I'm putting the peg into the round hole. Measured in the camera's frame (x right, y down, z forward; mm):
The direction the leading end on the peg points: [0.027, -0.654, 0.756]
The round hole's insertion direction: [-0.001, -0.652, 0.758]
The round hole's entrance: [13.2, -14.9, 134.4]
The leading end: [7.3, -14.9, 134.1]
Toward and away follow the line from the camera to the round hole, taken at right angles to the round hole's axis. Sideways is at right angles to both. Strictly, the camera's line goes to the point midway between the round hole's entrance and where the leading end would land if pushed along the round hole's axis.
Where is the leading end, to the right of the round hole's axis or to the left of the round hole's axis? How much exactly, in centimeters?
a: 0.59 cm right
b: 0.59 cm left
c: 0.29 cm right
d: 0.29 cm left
b
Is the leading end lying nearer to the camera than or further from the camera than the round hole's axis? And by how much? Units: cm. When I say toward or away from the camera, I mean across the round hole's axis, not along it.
nearer, 0.10 cm
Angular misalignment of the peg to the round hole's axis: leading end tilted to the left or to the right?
right
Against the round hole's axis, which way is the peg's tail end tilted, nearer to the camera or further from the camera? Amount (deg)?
0°
